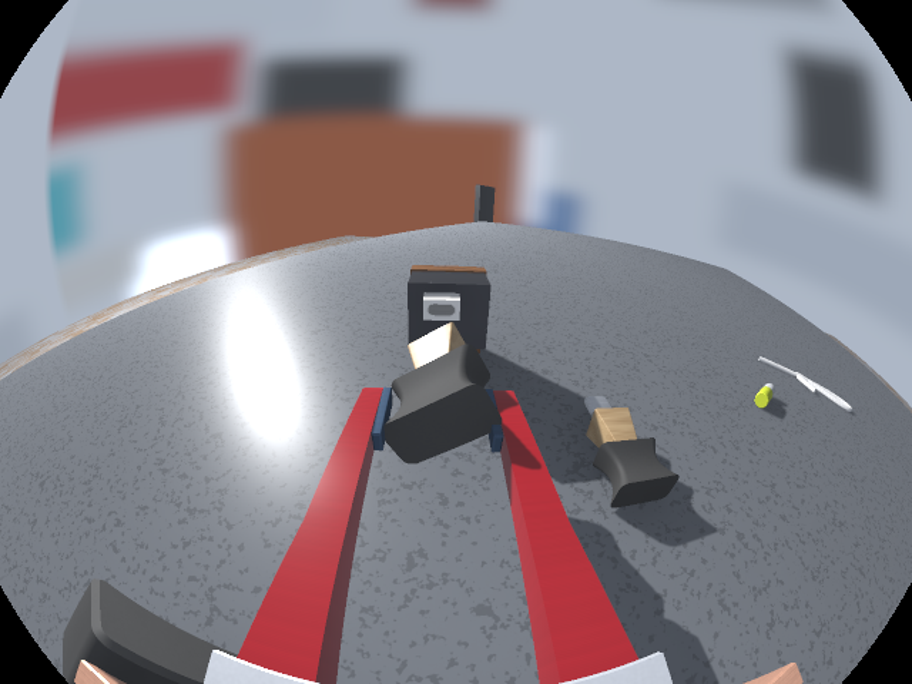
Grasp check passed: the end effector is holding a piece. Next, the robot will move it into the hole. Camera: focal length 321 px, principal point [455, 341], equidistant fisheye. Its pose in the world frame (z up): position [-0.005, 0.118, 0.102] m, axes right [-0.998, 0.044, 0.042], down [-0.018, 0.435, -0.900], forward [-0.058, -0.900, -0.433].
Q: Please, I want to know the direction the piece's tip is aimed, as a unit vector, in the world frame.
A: [-0.01, -1.00, -0.04]
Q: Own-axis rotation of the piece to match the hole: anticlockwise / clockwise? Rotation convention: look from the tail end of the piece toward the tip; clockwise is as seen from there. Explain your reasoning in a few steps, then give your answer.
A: Across its tip, its midline runs from [428, 340] to [453, 326]
Matched to the hole, that would run from [426, 333] to [455, 333]
So it's rolled about 31° anticlockwise
Final answer: Clockwise
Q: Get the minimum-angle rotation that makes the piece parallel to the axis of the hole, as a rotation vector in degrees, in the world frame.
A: [-2, 0, 0]
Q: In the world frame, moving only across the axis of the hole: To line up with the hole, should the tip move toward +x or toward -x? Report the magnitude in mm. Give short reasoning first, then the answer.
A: Move to the right ≈ 0.1 mm, along [-1.00, 0.01, 0.01]
Move further from the camera ≈ -0.1 mm, along [-0.01, 0.00, -1.00]
x: 0.1 × -1.0 + -0.1 × -0.01 = -0.1 mm
Final answer: -x, 0.1 mm
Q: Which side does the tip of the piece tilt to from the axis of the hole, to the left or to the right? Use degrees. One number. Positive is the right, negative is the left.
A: 0
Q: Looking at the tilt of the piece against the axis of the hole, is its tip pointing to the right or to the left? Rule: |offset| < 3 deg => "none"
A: none
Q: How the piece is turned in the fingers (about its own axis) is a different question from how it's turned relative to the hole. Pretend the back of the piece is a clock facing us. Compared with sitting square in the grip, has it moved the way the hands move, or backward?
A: It has moved backward, 31°.
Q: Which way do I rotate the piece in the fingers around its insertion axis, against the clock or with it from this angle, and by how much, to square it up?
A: With the clock, 31°
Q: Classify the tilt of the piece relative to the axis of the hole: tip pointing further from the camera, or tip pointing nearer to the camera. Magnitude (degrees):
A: Further, 2 deg
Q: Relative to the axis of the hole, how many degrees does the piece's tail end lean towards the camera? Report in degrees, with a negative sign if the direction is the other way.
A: 2
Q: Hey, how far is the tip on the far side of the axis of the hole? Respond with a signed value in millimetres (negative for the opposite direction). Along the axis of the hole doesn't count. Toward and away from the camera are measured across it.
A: 0.1
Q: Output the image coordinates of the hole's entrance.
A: [441, 310]
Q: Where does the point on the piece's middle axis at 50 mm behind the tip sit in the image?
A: [440, 398]
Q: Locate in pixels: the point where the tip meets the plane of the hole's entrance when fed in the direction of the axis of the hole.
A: [441, 310]
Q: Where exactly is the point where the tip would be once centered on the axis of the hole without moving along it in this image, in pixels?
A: [441, 333]
